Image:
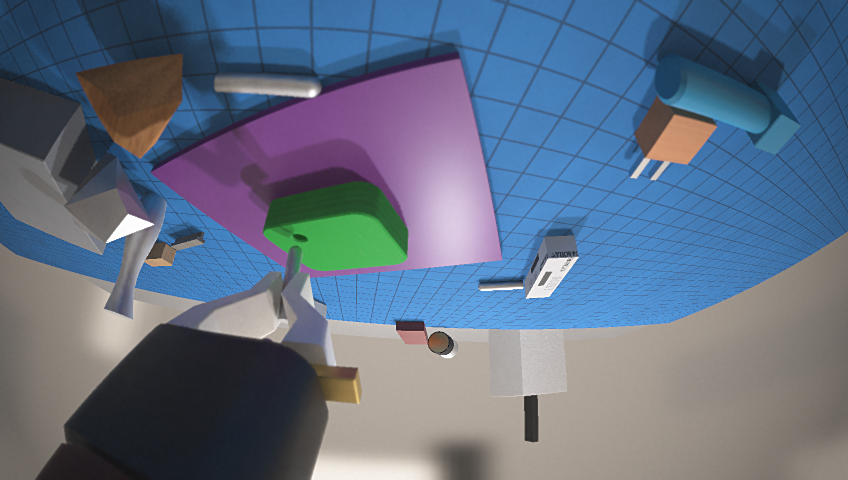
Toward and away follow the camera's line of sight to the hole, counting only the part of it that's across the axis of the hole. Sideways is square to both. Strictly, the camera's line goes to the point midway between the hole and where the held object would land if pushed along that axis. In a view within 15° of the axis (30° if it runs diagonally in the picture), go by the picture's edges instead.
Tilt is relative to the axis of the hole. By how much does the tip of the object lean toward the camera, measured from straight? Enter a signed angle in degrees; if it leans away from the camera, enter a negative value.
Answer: -3°
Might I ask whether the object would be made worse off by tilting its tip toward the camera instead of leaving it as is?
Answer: No
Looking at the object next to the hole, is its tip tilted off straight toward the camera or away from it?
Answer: Its tip is tilted off away from the camera.
